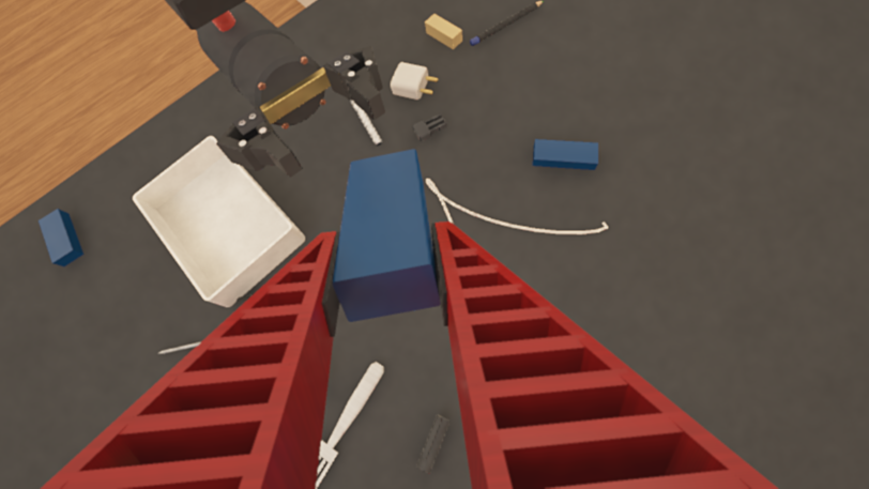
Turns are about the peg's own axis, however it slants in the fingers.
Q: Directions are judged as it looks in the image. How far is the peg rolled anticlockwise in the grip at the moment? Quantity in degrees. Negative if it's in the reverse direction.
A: 7
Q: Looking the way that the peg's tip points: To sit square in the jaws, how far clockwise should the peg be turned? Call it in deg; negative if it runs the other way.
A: 7
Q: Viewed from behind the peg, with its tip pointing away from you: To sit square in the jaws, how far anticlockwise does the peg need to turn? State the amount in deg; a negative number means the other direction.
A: -7
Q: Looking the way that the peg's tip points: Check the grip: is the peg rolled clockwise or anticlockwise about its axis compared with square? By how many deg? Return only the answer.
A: anticlockwise, 7 deg
